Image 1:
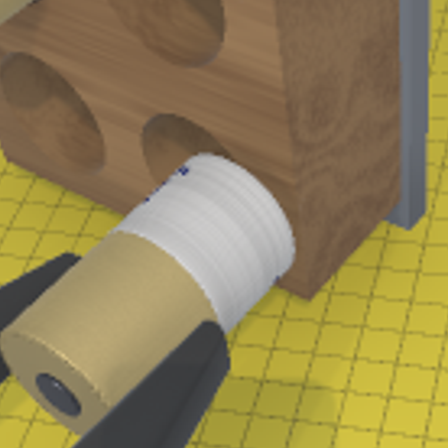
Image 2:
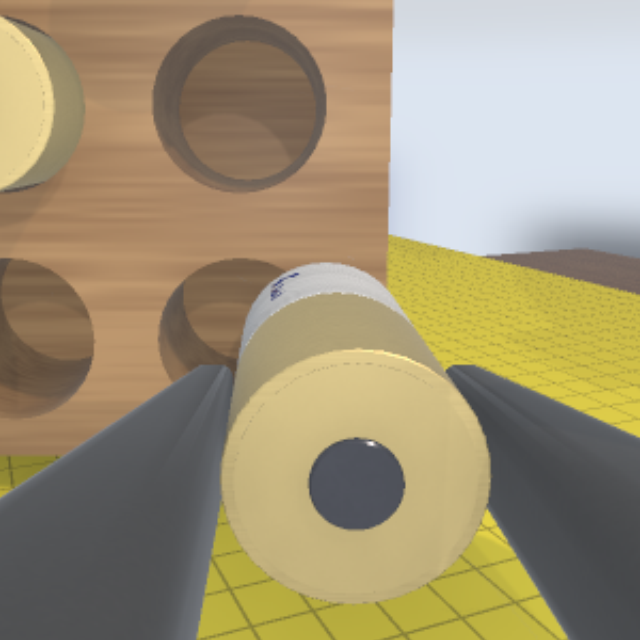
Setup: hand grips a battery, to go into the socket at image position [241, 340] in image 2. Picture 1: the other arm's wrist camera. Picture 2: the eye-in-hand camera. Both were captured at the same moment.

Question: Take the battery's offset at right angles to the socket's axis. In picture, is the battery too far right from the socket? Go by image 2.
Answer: Yes

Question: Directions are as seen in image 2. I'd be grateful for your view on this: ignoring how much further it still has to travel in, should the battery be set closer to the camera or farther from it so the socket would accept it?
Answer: farther

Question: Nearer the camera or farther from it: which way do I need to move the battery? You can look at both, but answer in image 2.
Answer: Farther from it.
